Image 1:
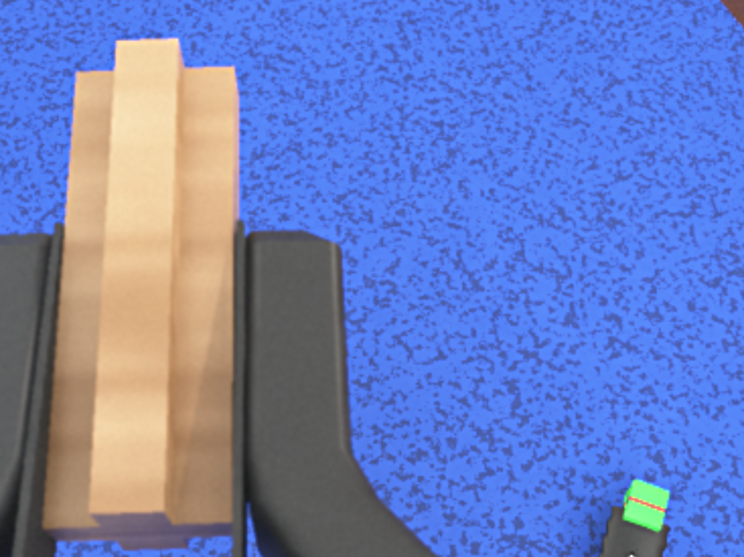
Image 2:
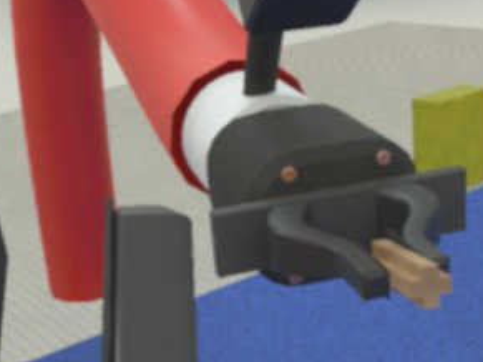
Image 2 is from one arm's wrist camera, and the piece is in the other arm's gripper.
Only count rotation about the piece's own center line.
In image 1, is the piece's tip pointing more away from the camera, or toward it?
Away
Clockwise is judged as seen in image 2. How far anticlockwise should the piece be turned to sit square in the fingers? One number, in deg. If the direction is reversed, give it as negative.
+3
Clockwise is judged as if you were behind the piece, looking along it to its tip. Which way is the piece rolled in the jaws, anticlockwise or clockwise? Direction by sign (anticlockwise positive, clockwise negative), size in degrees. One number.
+3
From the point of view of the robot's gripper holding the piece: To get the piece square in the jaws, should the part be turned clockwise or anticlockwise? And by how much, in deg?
Clockwise, 3°
